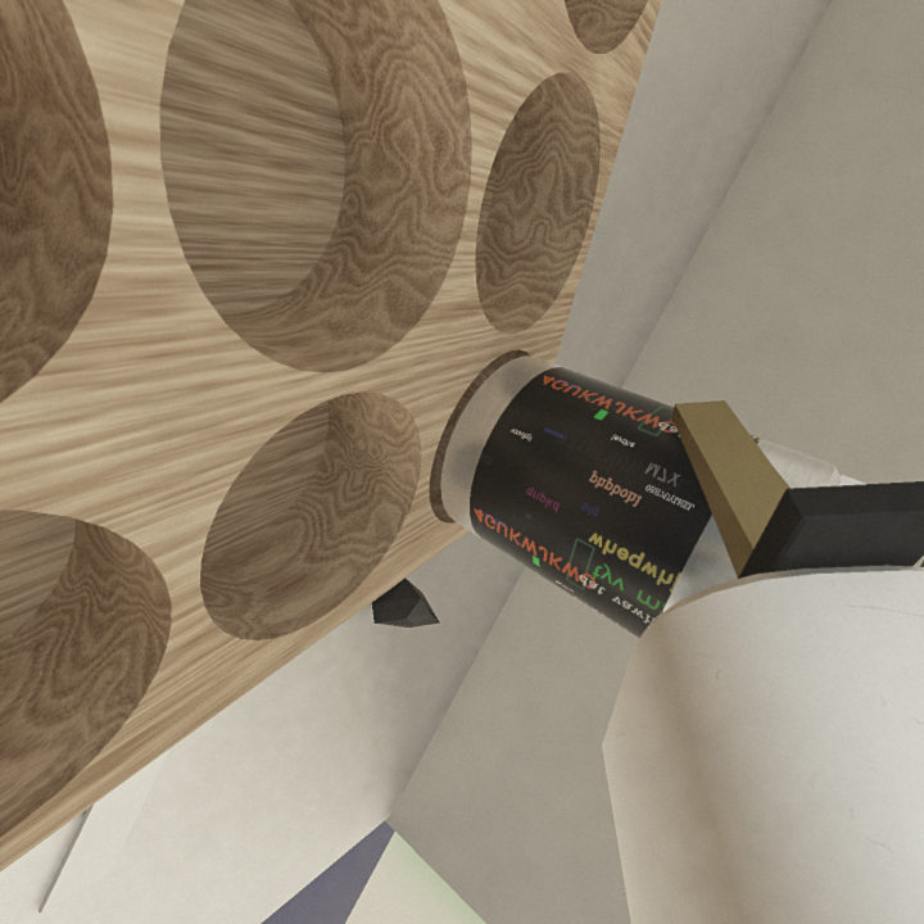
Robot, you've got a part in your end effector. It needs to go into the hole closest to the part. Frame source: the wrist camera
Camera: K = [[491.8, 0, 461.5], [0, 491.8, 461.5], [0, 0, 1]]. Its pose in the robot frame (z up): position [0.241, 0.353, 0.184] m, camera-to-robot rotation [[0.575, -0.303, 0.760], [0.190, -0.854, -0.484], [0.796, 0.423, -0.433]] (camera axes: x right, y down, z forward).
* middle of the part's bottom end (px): (498, 441)
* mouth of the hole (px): (489, 440)
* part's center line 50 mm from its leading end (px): (628, 505)
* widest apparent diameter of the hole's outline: 189 px
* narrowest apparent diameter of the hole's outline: 77 px
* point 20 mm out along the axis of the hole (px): (536, 463)
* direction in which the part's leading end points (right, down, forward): [-0.75, -0.41, 0.52]
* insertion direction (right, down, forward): [-0.80, -0.42, 0.43]
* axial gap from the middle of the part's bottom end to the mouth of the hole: 4.0 mm
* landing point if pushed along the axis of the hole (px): (489, 437)
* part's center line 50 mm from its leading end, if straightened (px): (631, 506)
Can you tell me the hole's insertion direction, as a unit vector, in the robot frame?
[0.00, 0.00, -1.00]
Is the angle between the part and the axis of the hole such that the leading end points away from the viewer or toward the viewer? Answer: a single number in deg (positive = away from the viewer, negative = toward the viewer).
6
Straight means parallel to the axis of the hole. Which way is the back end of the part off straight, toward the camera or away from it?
Toward the camera, by 6°.
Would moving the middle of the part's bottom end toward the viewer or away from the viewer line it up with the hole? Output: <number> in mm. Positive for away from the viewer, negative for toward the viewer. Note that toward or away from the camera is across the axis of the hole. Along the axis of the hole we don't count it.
1.3
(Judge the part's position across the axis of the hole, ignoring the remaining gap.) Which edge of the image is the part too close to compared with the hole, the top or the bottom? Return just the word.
top
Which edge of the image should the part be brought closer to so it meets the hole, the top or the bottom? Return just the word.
bottom
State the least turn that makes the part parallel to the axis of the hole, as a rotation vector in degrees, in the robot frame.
[3, 5, 0]
